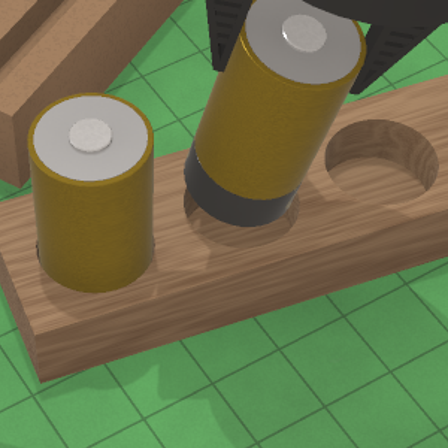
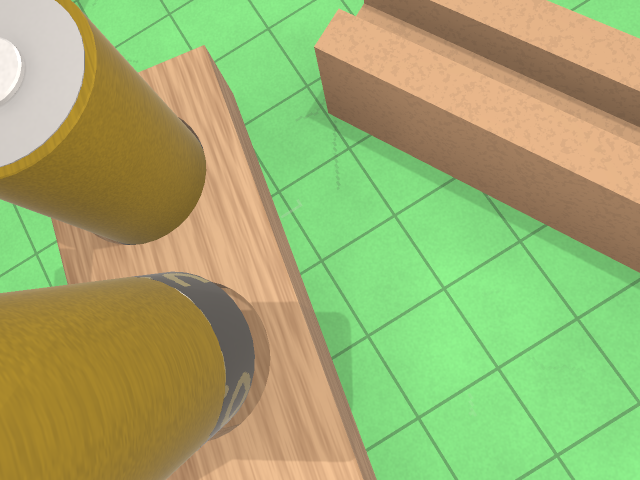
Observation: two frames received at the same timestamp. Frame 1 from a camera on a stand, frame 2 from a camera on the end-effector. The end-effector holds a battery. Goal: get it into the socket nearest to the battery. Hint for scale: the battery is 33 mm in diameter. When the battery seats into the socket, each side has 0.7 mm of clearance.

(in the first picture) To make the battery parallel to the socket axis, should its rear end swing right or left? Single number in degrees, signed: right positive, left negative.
-12
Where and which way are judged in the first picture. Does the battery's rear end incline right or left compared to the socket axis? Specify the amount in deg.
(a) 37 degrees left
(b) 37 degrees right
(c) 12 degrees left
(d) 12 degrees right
d
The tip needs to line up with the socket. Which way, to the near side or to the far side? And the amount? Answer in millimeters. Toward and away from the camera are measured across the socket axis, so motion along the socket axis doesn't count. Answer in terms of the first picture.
0.2 mm to the near side
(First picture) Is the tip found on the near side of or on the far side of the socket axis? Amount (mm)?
0.2 mm to the far side
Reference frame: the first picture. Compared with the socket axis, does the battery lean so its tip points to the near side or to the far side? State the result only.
far side
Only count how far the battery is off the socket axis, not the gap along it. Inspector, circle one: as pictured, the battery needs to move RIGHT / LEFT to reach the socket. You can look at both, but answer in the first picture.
Right
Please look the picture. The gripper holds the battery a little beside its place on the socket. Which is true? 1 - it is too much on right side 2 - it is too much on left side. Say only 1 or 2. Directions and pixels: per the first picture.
2
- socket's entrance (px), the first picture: (241, 202)
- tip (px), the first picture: (239, 179)
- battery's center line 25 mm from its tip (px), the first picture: (263, 125)
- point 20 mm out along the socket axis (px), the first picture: (246, 155)
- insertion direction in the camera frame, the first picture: [0.00, 0.52, 0.86]
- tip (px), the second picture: (176, 354)
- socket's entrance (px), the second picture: (192, 359)
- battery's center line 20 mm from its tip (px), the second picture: (111, 385)
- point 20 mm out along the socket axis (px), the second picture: (149, 364)
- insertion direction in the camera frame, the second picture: [0.12, 0.20, 0.97]
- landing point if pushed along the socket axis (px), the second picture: (194, 353)
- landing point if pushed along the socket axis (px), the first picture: (237, 201)
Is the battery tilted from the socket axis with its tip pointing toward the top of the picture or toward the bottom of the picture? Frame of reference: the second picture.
up
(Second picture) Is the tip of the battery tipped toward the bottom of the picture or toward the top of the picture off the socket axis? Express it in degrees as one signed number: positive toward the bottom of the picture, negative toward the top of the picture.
-10
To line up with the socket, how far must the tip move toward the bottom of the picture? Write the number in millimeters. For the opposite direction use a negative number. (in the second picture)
1.2
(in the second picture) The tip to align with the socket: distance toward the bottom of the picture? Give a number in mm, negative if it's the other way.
1.2
